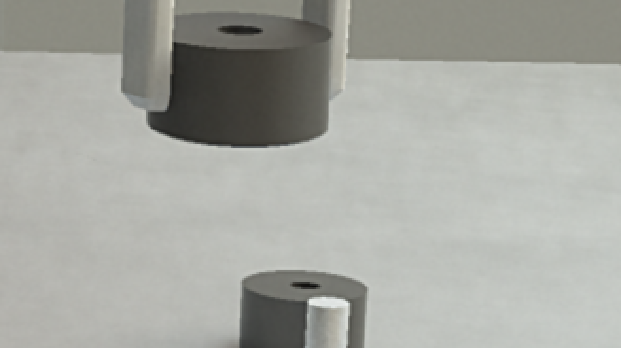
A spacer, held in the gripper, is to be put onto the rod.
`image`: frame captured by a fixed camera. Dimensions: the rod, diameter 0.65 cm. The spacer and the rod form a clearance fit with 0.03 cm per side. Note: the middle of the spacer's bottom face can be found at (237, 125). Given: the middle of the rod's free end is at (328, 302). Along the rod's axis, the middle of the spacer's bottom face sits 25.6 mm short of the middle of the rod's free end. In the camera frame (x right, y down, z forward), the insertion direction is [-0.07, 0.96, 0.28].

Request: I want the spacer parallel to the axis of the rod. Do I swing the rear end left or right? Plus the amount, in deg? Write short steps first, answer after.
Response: Bottom at (237, 125)
10 mm back along its center line: (239, 61)
If it were straight, that would be at (240, 60)
The difference has a component of 1.5 px left
At about 6.54 px/mm, that's 1.5 / 6.54 = 0.2 mm
Its rear end leans asin(0.2 / 10) = 1° that way, so its bottom points right
Answer: 1° right
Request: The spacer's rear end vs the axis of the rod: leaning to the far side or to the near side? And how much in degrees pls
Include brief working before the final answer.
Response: If it were straight, the spacer would be seen about 80° from end-on
It's seen about 76° from end-on
Its rear end leans 80 - 76 = 4° to the near side, so its bottom points to the far side
Answer: 4° to the near side
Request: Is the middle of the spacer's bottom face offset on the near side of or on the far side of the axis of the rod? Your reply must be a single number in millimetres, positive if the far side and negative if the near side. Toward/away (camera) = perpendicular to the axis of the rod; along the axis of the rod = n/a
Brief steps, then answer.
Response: Bottom at (237, 125), rod at (328, 302)
Gap along the axis ≈ 25.6 mm
Pushed straight on, it lands at (230, 285)
Its miss has a component of 11.5 px to the far side
Scale that way ≈ 1.54 px/mm
Offset = 11.5 / 1.54 = 7.5 mm
Answer: +7.5
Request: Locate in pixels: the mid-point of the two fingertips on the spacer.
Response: (235, 102)
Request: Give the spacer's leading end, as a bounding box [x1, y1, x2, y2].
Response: [146, 104, 328, 147]
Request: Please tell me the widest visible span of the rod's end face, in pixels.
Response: 42
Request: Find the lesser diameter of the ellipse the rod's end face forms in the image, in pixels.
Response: 10
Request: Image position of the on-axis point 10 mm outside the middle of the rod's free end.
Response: (332, 239)
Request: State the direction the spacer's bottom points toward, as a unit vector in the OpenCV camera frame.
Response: [-0.05, 0.93, 0.35]
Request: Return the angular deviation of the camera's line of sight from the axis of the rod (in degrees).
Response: 76
